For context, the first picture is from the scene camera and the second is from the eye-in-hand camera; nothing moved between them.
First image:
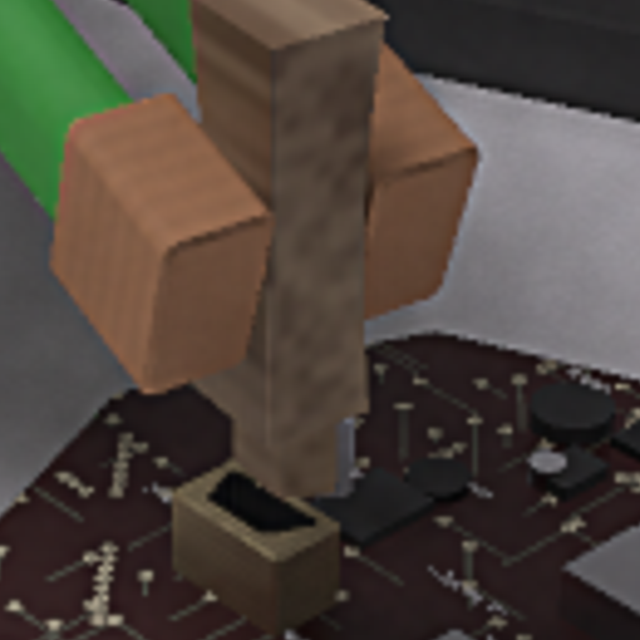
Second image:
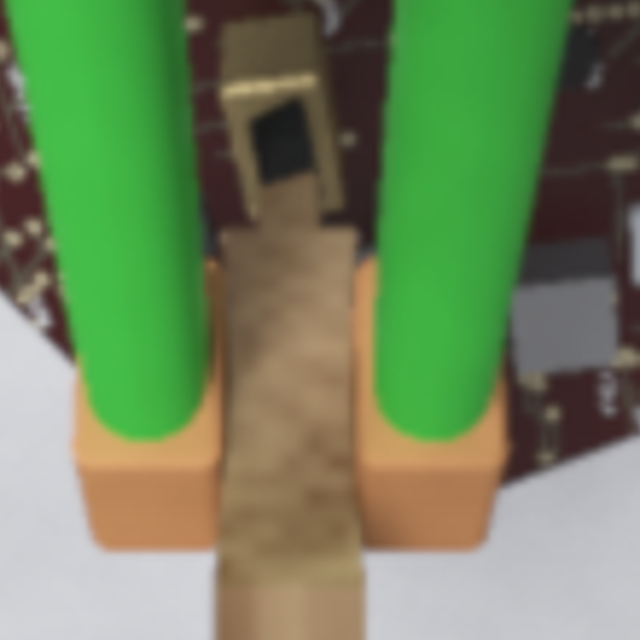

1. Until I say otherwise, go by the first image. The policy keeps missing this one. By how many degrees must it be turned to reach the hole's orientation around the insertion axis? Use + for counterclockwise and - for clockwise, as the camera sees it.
9°
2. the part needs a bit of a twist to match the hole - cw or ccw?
ccw
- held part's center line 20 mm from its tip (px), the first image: [281, 249]
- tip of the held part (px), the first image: [278, 471]
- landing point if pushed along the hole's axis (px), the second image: [289, 180]
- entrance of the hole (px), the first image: [255, 505]
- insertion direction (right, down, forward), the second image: [0.00, -0.76, 0.65]
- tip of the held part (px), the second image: [289, 222]
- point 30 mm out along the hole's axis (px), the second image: [283, 446]
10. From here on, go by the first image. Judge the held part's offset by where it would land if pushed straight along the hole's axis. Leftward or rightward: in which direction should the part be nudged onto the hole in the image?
Leftward
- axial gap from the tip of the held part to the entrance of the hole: 5 mm
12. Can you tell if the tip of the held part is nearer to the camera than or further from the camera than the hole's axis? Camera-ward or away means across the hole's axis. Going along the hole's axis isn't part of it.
nearer
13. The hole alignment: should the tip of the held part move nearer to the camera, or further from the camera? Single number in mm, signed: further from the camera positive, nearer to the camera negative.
2
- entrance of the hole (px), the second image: [283, 153]
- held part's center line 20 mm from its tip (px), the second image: [289, 416]
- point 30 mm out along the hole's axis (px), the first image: [258, 174]
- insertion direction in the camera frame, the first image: [0.02, 0.74, 0.67]
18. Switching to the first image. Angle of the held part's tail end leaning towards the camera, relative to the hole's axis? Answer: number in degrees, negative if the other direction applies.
0
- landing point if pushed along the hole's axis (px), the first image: [277, 520]
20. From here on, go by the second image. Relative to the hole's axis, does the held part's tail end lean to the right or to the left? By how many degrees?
0°
